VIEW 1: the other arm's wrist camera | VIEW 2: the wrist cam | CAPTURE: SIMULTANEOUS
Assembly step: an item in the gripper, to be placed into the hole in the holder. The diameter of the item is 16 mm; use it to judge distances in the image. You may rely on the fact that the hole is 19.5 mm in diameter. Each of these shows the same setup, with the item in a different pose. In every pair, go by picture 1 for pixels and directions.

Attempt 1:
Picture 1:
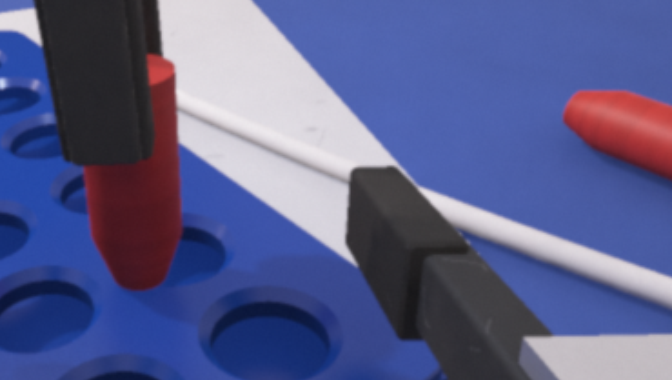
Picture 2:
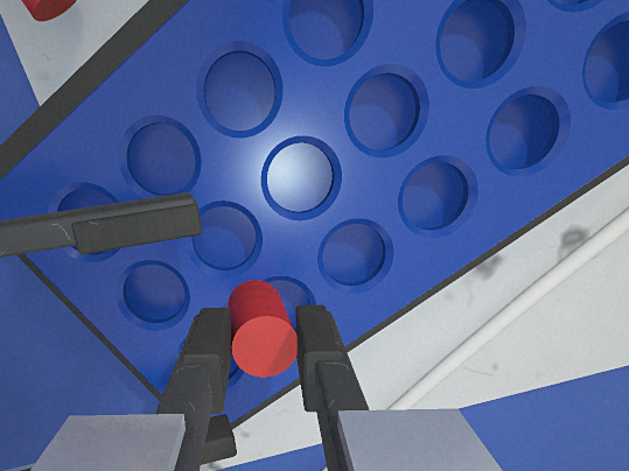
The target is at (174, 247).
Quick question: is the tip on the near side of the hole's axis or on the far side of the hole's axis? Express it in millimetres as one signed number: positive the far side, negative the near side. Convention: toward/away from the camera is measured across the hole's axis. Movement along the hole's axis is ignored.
-8.0
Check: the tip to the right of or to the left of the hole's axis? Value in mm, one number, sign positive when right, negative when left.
-6.8
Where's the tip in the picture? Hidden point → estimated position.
(140, 275)
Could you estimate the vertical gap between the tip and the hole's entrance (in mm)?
0.5

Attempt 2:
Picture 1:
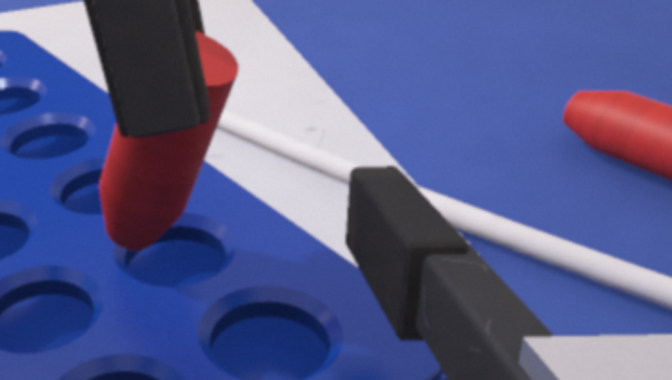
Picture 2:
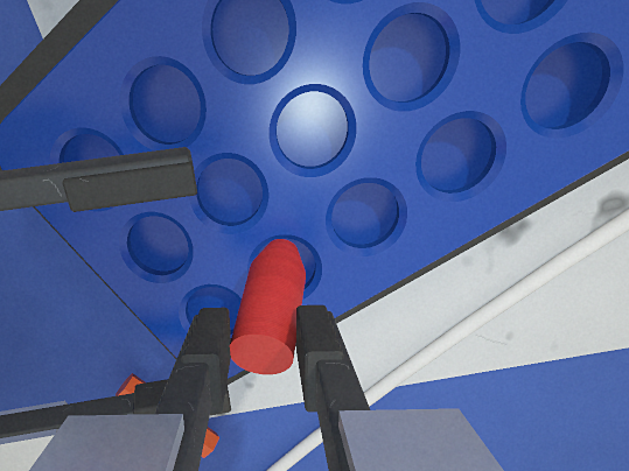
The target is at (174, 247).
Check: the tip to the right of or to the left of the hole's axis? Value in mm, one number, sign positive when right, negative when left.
-7.9
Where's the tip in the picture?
(130, 231)
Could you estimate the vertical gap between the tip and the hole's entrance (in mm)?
4.5
